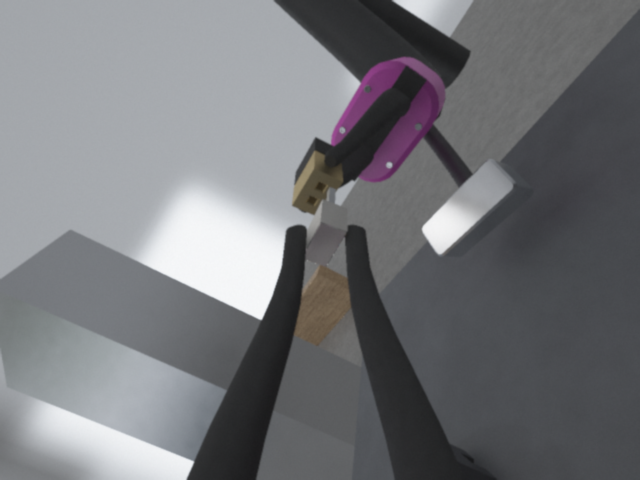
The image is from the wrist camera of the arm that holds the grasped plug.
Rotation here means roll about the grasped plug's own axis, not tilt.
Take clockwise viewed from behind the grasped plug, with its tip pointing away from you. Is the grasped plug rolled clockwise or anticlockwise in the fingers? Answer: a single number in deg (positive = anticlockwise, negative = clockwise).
-23
